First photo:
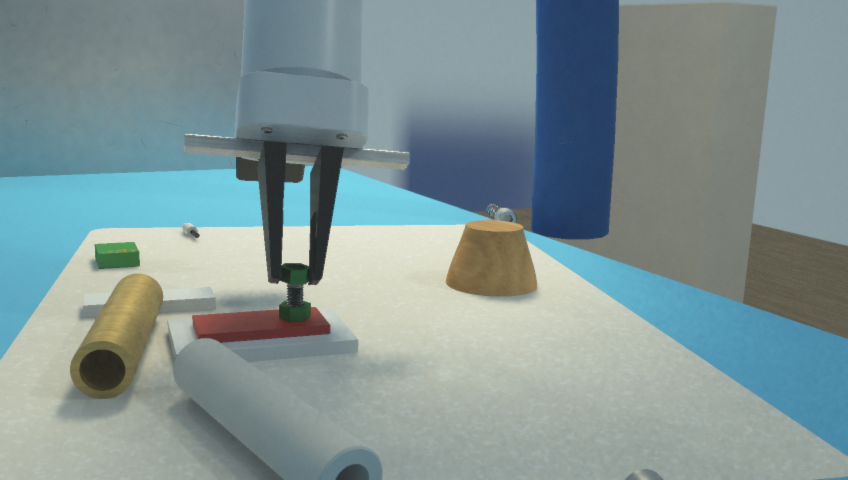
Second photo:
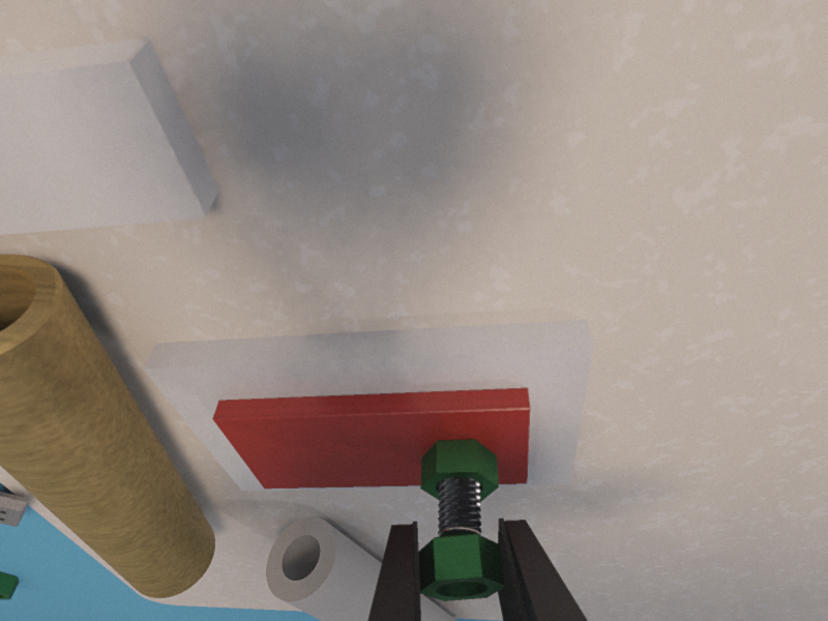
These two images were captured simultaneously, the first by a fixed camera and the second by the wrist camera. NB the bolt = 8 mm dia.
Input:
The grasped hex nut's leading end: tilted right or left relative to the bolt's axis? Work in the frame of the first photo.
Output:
Left

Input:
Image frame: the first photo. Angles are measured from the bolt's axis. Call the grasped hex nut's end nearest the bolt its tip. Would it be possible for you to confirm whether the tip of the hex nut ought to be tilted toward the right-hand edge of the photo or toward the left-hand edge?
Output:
It ought to be tilted toward the right-hand edge.
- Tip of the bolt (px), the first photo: [295, 284]
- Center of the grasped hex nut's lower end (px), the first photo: [294, 280]
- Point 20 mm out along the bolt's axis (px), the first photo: [295, 242]
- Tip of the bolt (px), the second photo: [459, 538]
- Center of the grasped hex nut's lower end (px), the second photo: [458, 547]
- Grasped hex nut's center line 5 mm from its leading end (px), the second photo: [461, 578]
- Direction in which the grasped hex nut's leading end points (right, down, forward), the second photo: [-0.03, -0.75, 0.66]
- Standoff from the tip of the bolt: 1.7 mm
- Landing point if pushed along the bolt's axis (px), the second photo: [458, 537]
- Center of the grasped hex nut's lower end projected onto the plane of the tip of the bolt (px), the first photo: [294, 284]

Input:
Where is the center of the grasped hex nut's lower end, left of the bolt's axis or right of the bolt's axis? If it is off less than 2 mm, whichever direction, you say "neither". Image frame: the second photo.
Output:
neither
